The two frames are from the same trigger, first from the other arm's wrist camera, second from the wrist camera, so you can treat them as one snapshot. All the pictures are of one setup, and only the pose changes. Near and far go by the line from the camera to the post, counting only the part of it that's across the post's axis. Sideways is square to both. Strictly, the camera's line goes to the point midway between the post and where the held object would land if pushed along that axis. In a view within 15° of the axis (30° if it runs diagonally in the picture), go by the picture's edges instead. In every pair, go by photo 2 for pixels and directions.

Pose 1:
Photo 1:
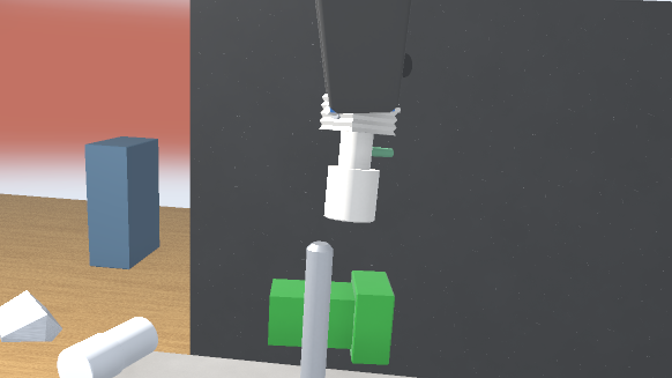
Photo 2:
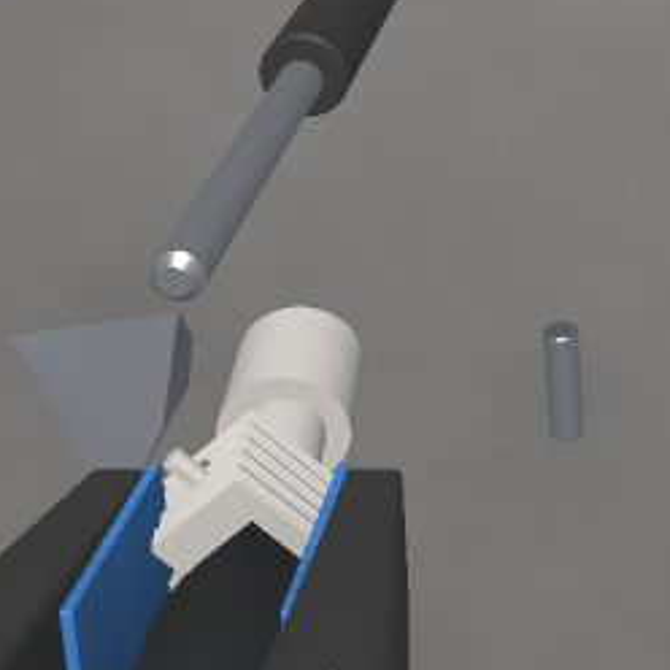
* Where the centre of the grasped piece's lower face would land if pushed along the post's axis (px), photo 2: (308, 341)
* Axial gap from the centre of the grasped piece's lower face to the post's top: 3 mm

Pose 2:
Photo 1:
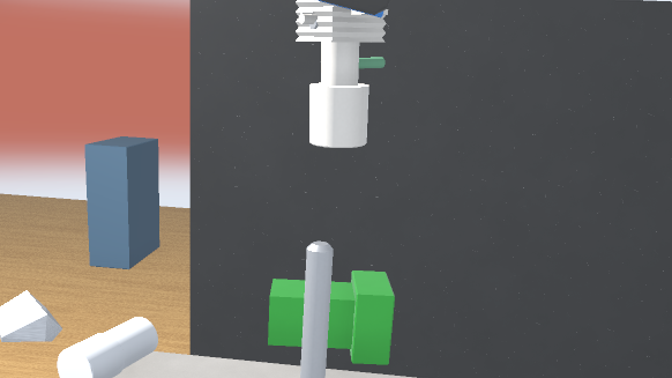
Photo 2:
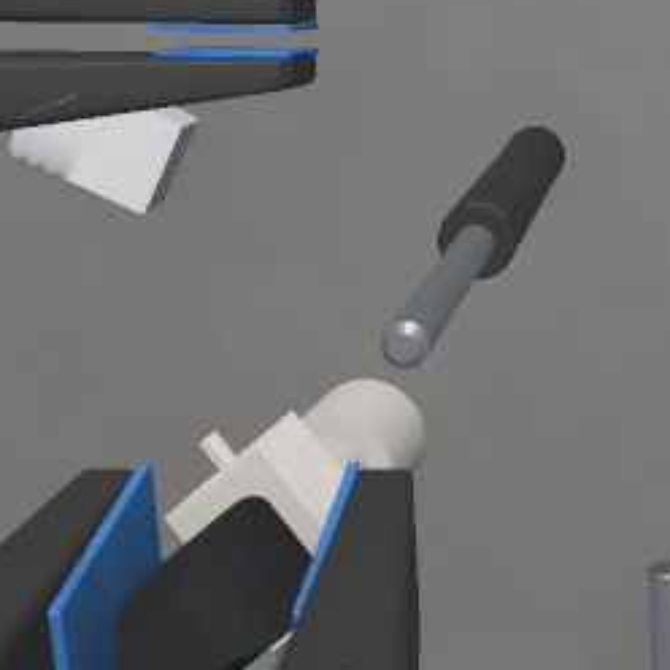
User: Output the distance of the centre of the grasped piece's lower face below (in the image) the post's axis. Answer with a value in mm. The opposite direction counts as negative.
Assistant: 3
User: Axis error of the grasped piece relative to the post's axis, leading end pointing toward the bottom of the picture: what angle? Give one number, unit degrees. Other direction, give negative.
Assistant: 2
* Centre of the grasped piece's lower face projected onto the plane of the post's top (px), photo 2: (411, 369)
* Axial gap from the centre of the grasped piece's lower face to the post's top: 26 mm

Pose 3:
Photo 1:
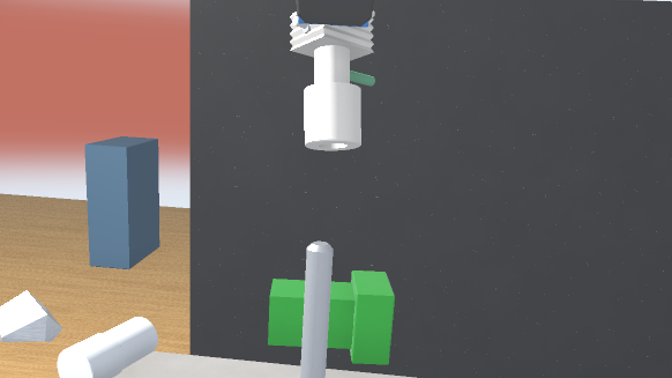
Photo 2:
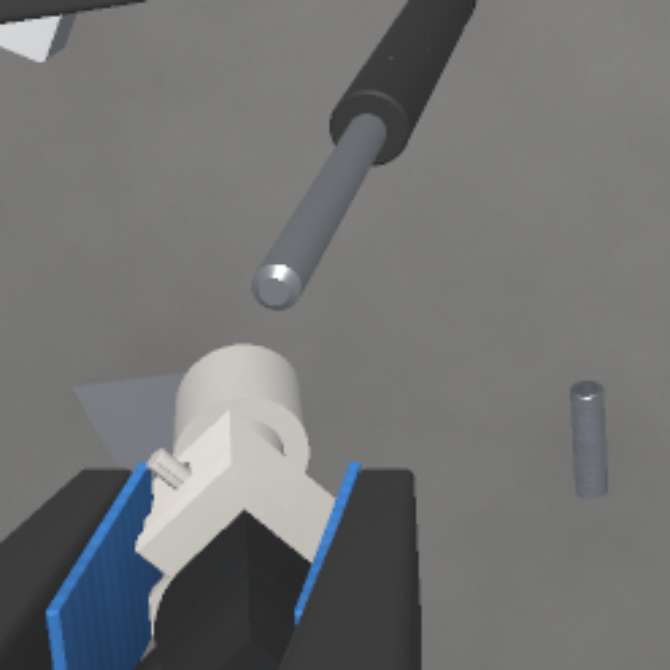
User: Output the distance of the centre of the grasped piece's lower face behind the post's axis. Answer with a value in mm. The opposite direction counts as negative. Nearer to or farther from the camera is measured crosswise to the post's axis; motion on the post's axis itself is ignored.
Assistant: 0
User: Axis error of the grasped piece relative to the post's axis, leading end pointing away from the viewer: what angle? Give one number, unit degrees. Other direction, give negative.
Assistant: 12
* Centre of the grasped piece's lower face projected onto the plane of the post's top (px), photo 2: (291, 304)
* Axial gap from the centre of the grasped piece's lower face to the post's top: 25 mm

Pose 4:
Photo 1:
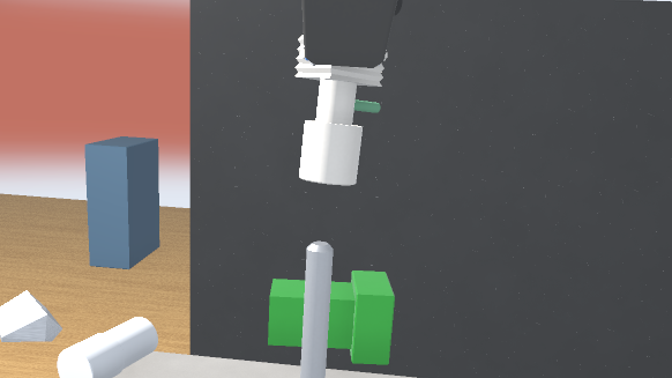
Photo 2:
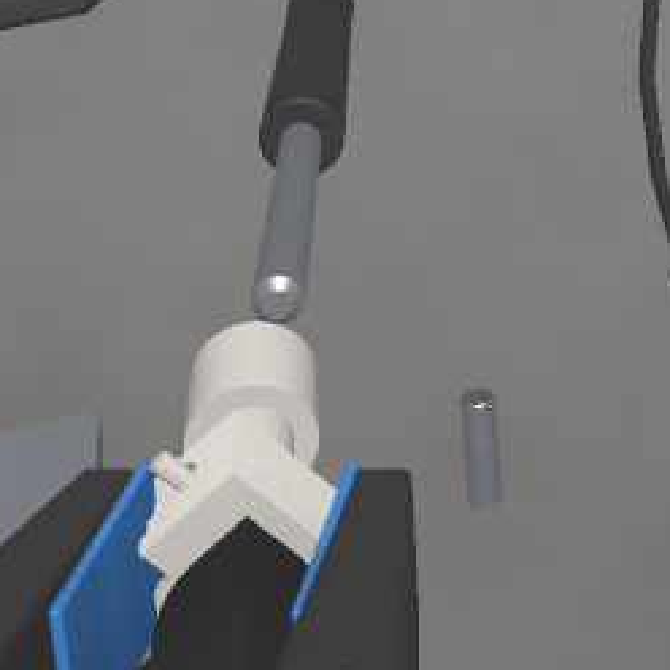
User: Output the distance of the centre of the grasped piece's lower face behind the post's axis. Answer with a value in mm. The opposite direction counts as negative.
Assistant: 1
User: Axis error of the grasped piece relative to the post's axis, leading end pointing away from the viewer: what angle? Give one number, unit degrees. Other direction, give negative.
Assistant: -2
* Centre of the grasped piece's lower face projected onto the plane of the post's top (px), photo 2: (264, 312)
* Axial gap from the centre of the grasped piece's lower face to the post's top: 17 mm

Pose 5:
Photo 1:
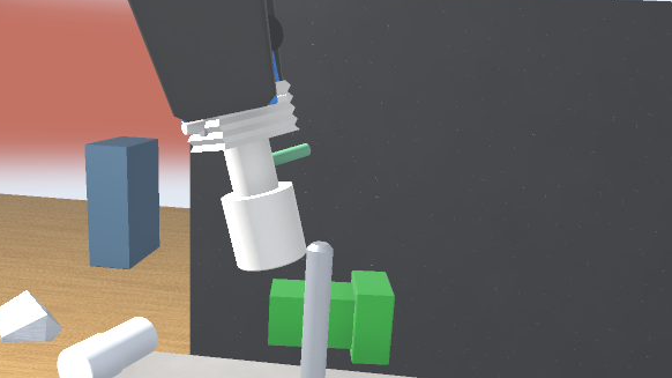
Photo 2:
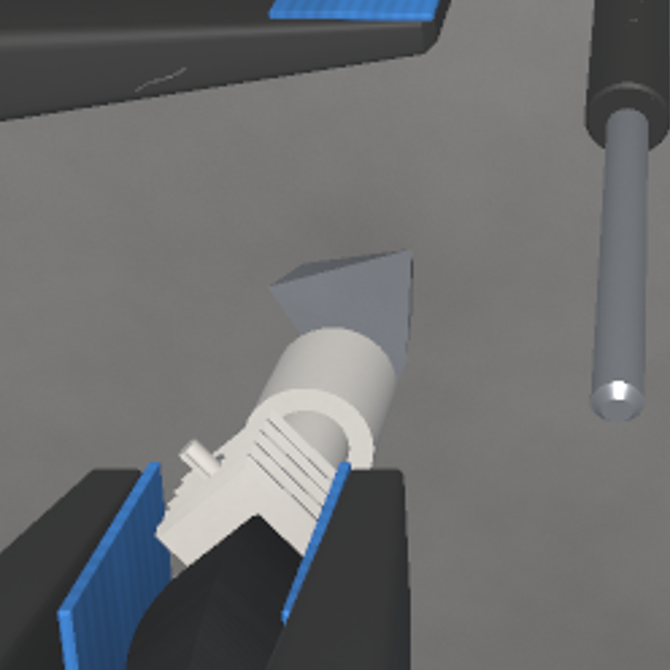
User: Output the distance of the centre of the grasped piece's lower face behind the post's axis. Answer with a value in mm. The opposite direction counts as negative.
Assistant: -5
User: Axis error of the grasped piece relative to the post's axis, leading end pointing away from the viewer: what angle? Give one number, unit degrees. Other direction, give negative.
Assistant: 14
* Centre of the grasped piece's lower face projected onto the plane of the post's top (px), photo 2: (345, 348)
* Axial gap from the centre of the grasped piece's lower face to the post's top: 6 mm
